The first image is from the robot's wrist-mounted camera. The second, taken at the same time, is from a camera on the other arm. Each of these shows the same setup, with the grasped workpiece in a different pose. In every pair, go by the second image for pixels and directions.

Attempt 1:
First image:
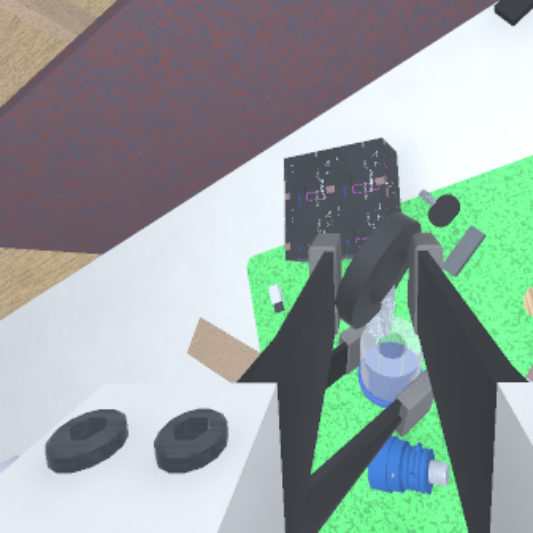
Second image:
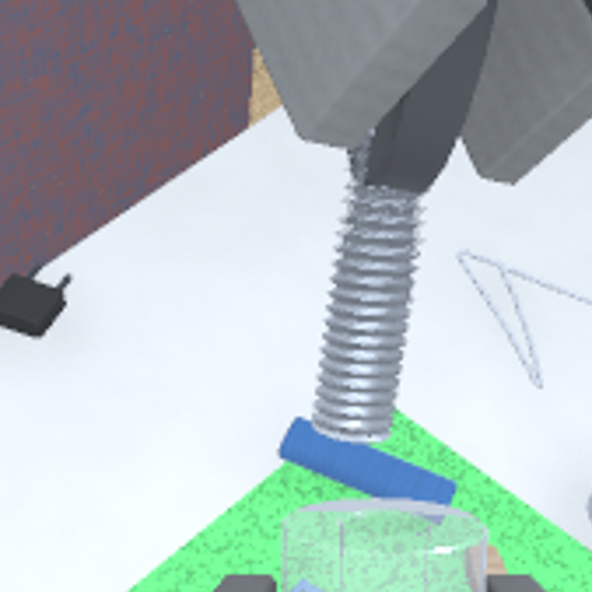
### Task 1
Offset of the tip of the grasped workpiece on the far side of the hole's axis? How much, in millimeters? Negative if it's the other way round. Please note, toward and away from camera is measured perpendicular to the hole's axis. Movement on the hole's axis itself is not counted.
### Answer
-2.9

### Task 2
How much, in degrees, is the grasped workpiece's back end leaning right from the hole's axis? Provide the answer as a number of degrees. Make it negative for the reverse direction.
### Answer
+7

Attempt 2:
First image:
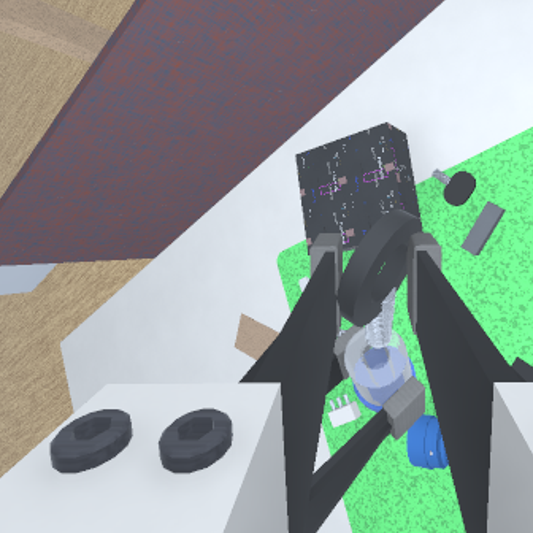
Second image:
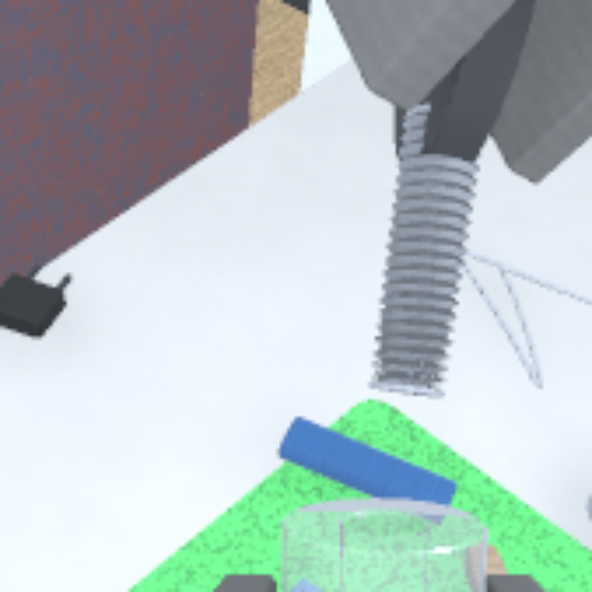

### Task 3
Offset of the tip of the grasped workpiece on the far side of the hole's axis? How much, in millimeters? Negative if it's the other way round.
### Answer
+2.9

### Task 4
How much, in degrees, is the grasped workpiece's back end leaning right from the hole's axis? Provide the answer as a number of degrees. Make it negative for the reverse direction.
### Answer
+6

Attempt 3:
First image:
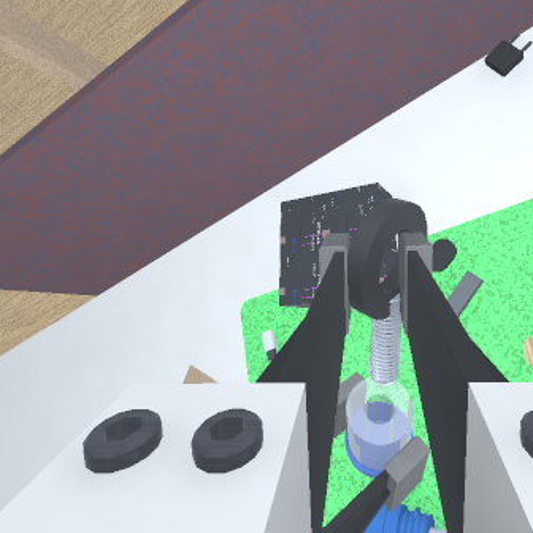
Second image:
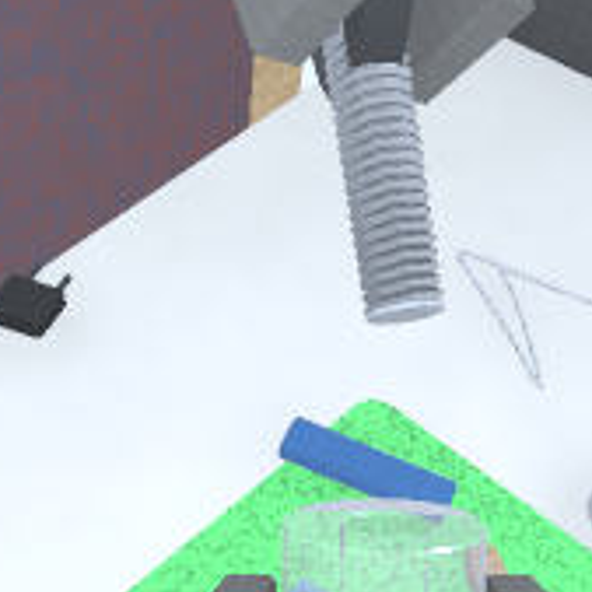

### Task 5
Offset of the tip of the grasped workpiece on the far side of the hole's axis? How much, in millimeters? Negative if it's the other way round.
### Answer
+0.1

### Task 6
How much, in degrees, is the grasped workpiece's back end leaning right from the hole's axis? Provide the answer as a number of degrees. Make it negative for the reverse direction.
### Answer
-11

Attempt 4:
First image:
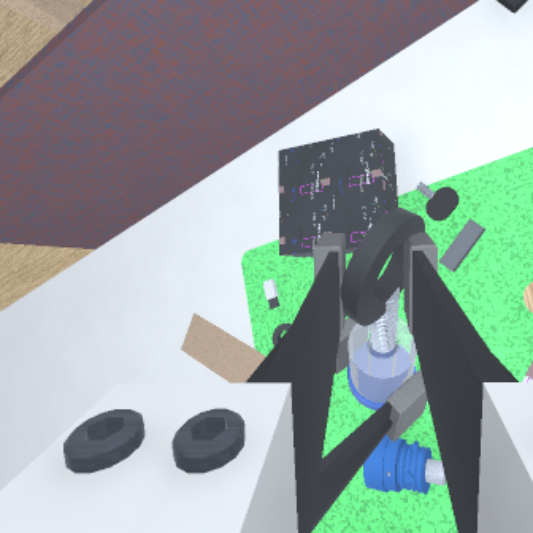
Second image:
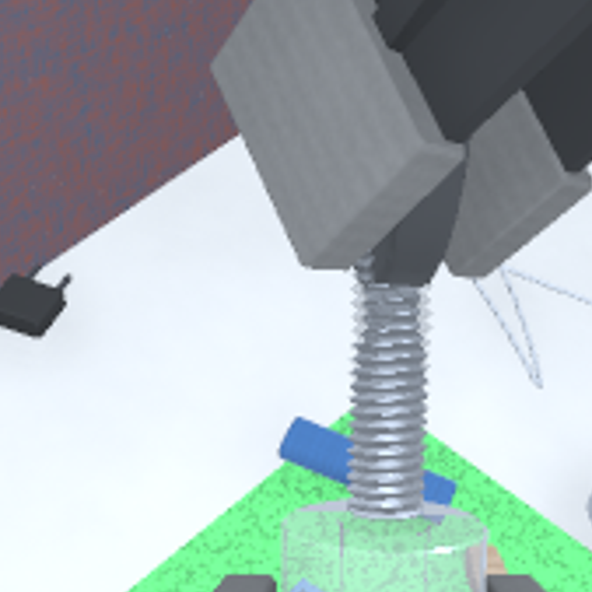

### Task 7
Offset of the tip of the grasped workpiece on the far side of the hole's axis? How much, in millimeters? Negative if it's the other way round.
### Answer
0.0

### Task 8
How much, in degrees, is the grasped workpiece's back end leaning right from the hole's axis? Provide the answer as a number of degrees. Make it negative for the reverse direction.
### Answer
0

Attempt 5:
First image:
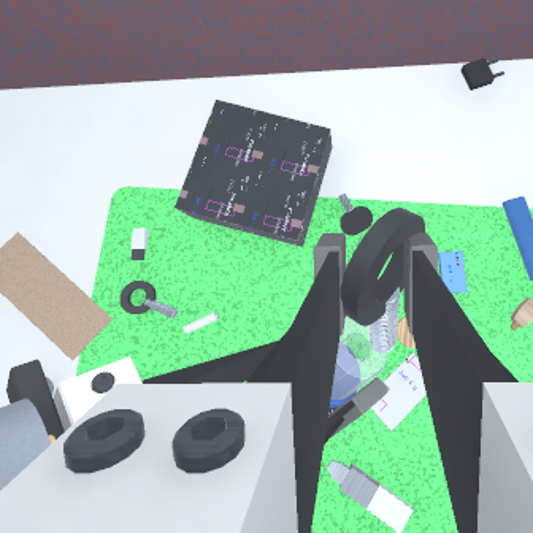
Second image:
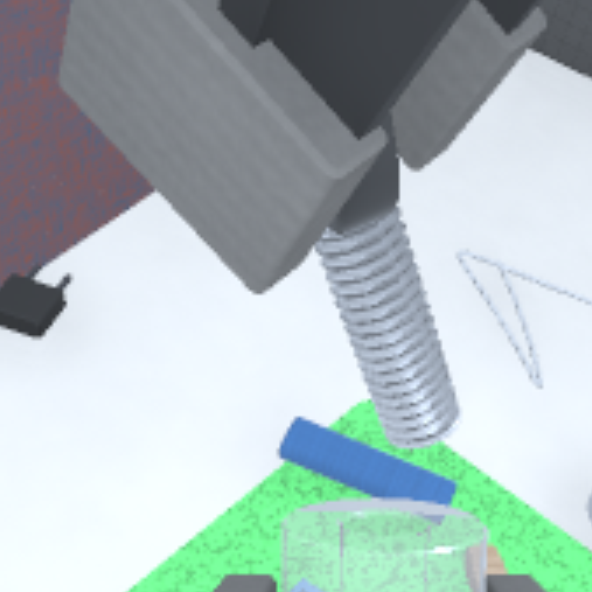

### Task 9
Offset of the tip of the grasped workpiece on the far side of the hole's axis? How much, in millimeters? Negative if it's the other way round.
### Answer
+0.6

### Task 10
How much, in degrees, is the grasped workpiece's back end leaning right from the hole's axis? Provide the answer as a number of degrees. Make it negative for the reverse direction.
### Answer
-18
